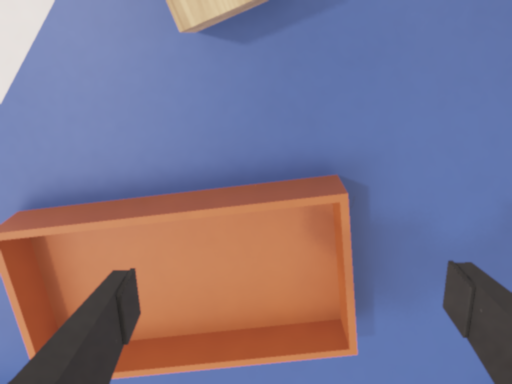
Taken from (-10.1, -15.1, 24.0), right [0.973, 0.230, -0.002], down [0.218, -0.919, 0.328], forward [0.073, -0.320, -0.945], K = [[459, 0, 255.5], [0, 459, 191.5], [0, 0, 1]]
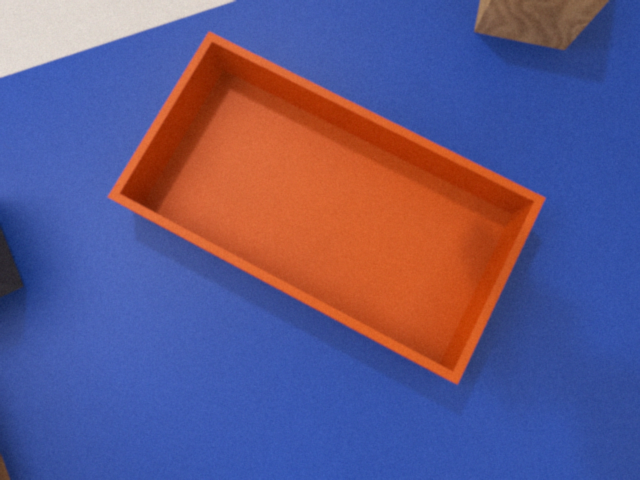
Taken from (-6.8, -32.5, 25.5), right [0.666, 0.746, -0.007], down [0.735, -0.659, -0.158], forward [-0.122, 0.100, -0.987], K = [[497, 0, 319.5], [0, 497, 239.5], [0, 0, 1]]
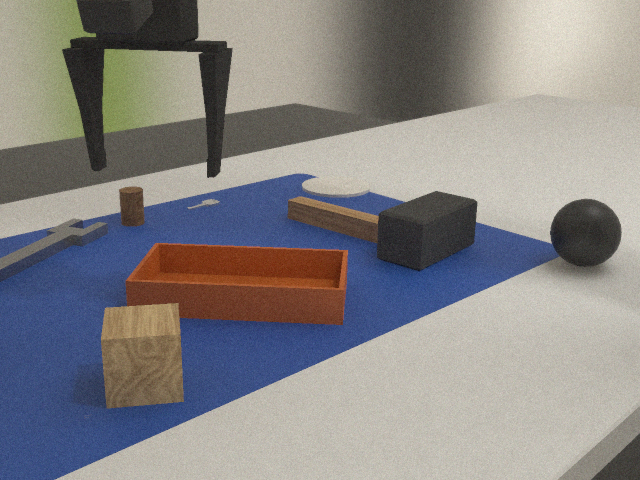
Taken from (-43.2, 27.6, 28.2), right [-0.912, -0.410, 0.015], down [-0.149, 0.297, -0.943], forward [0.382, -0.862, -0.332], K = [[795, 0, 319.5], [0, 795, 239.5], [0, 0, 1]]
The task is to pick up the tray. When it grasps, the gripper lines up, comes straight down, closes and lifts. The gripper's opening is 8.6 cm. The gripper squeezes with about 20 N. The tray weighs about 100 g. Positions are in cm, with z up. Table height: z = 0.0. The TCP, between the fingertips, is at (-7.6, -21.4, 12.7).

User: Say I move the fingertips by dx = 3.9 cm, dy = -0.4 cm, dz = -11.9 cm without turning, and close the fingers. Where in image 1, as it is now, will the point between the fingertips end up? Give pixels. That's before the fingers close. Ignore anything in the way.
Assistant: (344, 191)

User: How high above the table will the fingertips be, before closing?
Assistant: 0.8 cm

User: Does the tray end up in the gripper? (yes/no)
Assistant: no

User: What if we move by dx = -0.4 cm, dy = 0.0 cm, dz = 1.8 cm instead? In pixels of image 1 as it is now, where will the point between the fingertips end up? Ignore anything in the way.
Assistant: (280, 323)

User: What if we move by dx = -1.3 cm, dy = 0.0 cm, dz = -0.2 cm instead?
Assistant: (245, 273)

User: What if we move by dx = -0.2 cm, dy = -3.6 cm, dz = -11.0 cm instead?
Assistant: (256, 234)

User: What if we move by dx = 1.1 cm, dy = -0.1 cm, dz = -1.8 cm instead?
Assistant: (320, 267)

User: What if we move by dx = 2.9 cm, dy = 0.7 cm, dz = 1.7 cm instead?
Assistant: (418, 323)
